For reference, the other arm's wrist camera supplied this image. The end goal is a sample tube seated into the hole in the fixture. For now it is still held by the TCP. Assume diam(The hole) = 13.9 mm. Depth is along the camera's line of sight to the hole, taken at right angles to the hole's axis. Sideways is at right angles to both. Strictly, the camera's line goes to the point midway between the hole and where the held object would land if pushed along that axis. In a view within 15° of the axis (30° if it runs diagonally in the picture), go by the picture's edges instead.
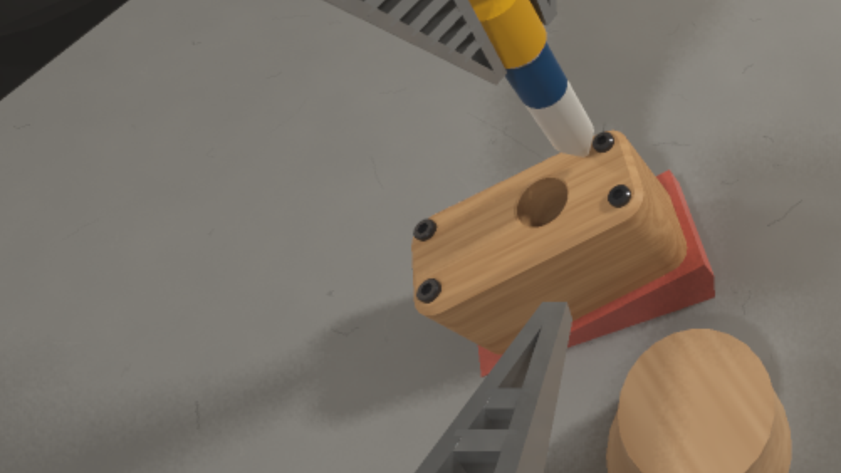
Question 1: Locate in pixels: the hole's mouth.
(541, 200)
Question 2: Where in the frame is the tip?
(583, 152)
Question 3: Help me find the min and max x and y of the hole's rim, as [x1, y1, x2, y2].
[515, 176, 566, 226]
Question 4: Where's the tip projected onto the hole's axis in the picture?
(533, 194)
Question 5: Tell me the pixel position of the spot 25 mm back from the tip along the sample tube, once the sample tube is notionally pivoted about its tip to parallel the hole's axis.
(534, 95)
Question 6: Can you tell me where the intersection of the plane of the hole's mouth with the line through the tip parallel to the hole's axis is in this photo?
(590, 160)
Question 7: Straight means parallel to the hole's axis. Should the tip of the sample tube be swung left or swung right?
It should be swung right.
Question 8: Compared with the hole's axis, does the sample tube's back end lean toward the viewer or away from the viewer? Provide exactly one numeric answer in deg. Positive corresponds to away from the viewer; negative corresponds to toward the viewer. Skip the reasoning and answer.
-10
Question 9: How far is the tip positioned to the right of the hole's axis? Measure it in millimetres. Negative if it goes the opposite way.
15
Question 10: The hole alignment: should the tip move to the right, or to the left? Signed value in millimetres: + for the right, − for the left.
-15
